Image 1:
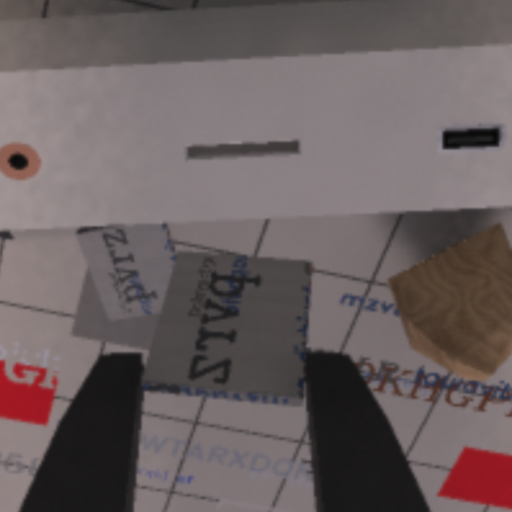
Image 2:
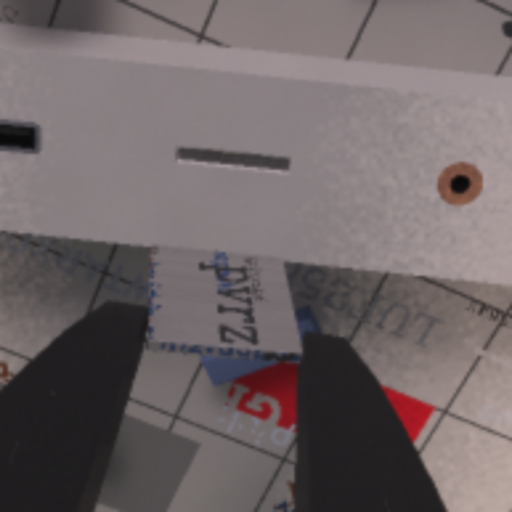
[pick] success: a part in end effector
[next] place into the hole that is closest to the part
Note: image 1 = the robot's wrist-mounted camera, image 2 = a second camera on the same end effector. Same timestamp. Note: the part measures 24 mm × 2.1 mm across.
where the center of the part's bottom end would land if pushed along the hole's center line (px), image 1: [241, 131]

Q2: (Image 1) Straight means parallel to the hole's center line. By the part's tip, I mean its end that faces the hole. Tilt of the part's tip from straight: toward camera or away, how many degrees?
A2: Away, 3°

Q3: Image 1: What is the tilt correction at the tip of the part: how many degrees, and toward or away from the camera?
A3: 3° toward the camera

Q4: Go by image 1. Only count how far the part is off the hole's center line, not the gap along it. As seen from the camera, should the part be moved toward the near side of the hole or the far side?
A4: far

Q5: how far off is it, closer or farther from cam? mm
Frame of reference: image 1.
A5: closer, 5.0 mm
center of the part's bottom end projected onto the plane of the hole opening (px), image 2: [231, 181]

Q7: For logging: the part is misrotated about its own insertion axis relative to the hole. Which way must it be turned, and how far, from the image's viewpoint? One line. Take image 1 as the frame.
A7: counterclockwise 3 degrees
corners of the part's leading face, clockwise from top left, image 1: [178, 249], [312, 260], [312, 269], [178, 259]
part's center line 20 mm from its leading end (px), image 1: [230, 337]
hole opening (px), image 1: [242, 150]
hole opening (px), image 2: [233, 159]
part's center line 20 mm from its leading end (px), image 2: [221, 311]
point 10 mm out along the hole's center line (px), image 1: [243, 176]
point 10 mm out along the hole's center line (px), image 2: [230, 174]
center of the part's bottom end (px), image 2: [216, 255]

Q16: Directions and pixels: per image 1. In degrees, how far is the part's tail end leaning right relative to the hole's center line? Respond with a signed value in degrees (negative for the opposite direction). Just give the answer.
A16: -7

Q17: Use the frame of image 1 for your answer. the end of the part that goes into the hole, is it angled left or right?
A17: right
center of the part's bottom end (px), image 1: [244, 259]
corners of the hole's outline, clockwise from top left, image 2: [178, 147], [290, 159], [289, 172], [177, 160]
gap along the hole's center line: 41.8 mm
